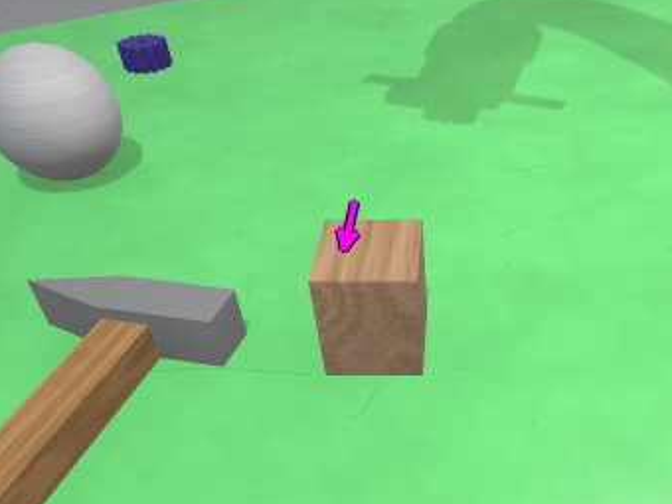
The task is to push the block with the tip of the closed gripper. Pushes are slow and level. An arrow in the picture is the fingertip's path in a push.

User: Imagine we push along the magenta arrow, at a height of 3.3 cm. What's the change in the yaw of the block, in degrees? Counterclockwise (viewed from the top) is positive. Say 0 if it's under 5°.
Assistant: 6
